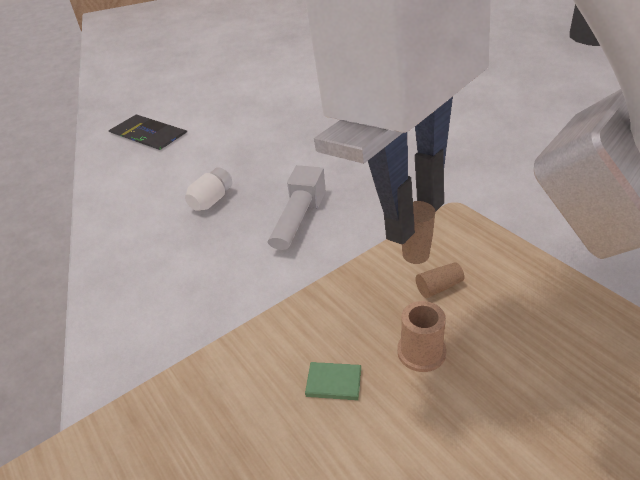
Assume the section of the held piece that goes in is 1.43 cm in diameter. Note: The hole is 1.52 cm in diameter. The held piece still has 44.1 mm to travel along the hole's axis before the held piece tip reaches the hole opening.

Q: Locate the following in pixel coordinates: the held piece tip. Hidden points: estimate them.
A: (415, 254)

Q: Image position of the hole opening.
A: (423, 316)

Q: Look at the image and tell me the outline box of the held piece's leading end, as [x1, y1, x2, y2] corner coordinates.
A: [402, 246, 429, 264]

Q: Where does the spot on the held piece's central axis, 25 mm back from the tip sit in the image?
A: (417, 212)

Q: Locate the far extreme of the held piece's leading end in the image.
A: (416, 246)

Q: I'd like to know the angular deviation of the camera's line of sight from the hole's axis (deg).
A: 41°

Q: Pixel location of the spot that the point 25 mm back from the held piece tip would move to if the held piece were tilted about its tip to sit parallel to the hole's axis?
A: (417, 212)

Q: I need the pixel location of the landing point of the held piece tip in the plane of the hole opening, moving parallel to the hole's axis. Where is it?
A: (413, 317)

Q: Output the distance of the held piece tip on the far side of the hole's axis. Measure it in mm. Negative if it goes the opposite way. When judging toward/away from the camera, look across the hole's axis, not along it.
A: -1.1

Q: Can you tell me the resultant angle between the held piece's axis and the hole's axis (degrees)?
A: 0°
